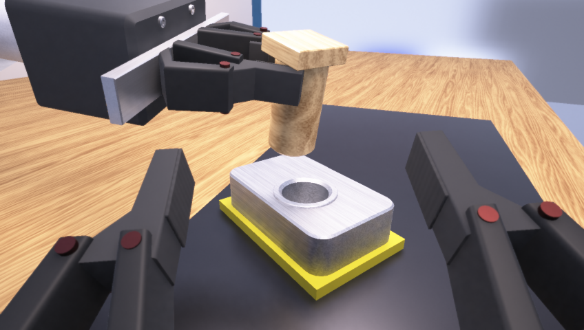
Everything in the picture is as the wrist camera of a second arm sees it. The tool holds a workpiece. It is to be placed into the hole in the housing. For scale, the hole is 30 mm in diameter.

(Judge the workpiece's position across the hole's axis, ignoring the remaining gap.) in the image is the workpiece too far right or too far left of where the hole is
too far left
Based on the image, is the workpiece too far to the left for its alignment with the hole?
Yes
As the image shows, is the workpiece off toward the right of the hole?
No
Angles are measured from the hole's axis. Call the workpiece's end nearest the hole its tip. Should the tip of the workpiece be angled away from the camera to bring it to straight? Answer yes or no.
no
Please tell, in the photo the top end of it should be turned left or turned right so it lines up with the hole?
left
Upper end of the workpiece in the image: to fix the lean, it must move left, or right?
left
